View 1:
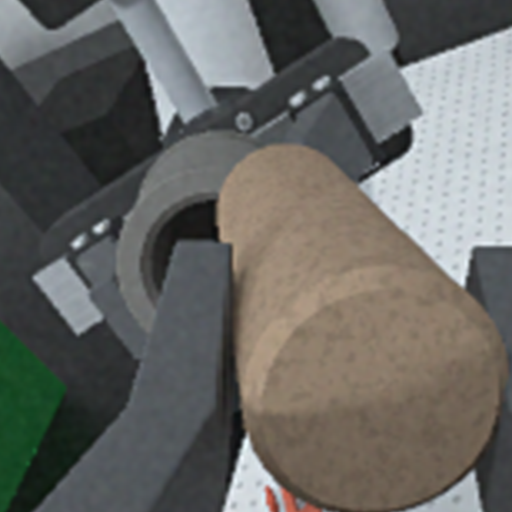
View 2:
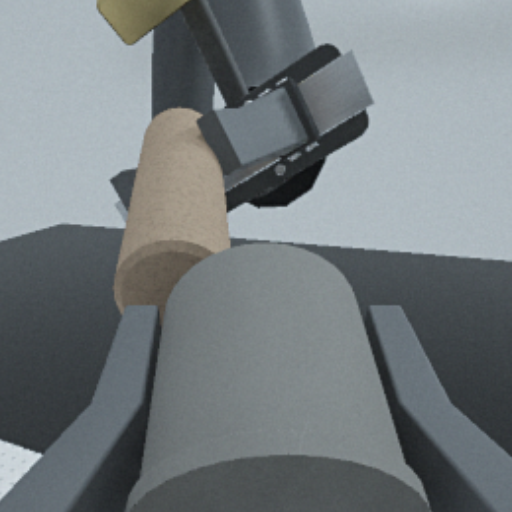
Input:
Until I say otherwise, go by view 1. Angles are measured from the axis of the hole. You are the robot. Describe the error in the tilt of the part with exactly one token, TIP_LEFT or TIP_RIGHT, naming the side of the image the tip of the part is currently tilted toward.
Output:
TIP_LEFT
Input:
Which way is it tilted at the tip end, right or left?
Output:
left
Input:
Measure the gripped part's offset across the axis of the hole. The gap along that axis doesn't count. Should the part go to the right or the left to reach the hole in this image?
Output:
The left
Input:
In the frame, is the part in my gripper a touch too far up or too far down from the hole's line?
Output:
up
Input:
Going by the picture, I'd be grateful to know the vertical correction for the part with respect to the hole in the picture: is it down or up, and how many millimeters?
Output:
Down, 13 mm
